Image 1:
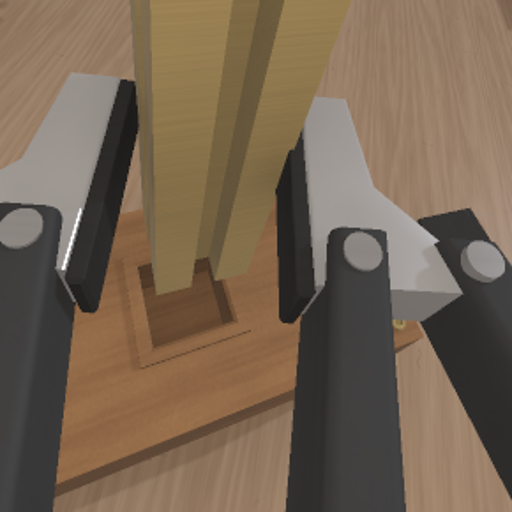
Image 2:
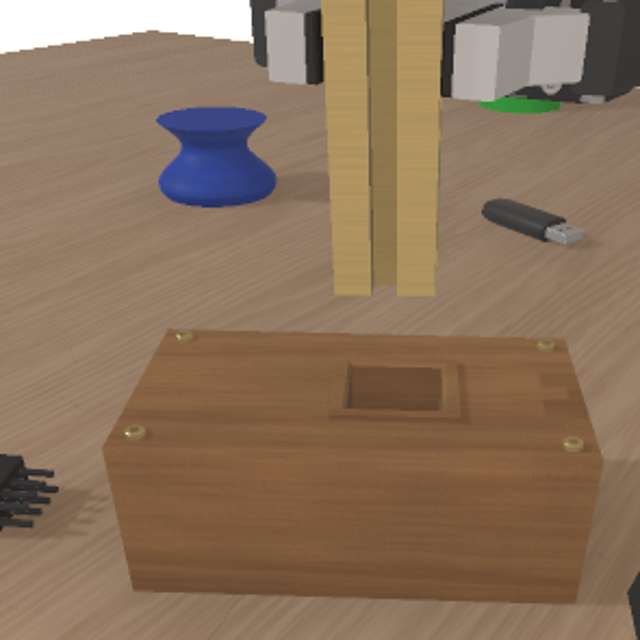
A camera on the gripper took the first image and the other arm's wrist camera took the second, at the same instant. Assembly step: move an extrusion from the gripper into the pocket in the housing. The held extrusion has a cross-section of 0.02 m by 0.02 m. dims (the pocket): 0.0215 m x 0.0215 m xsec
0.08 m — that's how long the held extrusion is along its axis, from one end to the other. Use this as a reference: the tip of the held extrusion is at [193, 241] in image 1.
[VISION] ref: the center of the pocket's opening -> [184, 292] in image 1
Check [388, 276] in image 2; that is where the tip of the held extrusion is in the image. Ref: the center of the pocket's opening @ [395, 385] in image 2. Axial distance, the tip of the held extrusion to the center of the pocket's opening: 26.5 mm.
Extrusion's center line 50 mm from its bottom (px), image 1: [211, 96]
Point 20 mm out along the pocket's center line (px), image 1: [186, 264]
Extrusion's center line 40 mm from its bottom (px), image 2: [386, 63]
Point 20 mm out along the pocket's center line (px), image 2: [397, 302]
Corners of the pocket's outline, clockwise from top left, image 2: [352, 362], [441, 365], [443, 409], [346, 406]
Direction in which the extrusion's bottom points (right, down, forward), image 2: [0.01, 0.80, 0.60]
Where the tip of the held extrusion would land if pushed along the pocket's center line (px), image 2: [386, 389]
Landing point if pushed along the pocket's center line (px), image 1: [190, 281]

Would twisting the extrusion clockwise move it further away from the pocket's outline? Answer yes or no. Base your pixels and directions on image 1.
Yes

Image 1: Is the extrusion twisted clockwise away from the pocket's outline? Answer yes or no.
Yes

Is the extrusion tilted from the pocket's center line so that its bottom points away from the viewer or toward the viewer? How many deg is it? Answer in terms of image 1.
0 degrees

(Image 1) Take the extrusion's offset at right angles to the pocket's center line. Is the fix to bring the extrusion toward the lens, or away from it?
Toward the lens, 3 mm.

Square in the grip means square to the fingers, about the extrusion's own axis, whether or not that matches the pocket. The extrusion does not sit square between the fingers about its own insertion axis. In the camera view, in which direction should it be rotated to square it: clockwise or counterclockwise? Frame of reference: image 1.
Clockwise

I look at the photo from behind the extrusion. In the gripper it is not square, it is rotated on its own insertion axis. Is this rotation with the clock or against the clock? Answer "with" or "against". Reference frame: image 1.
against
